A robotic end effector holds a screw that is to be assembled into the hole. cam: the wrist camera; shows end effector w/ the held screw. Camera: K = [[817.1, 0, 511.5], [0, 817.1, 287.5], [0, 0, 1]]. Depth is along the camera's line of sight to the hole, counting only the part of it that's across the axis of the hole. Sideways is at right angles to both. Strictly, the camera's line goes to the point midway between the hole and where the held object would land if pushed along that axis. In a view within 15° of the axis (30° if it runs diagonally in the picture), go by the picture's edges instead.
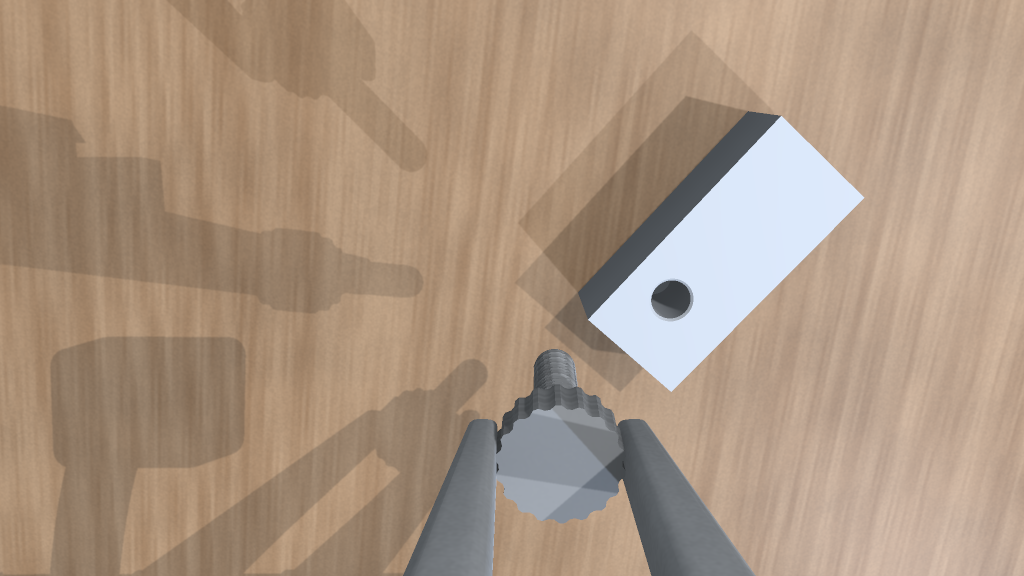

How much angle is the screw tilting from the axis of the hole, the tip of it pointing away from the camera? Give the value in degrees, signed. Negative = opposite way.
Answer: -1
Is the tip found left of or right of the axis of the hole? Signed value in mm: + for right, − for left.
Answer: -27
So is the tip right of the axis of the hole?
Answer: No
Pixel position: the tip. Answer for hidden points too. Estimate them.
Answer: (554, 367)
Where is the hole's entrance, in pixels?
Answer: (671, 300)
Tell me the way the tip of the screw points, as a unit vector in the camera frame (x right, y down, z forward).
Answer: [0.03, -0.29, 0.96]
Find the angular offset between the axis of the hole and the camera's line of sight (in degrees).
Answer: 19
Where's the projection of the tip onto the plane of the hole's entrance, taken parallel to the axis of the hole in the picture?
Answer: (547, 329)
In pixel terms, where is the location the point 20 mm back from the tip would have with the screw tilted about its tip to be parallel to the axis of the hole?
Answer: (562, 408)
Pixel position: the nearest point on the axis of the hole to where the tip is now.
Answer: (697, 333)
